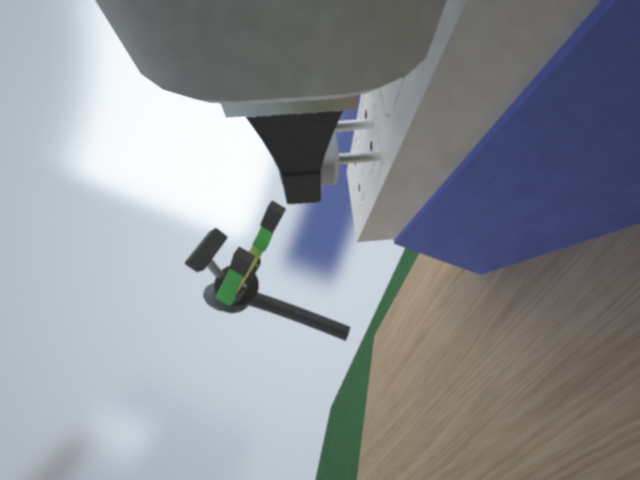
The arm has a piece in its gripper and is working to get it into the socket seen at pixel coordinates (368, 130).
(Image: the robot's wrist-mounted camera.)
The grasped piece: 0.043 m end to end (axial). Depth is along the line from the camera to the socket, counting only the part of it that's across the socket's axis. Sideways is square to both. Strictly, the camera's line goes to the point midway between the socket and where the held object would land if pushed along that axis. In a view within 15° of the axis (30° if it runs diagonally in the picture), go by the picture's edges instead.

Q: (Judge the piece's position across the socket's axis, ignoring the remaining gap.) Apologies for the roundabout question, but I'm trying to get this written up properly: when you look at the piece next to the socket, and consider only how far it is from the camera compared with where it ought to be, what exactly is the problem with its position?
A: It's too close to the camera
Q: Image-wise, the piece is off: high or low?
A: Low
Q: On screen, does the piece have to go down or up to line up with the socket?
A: Up
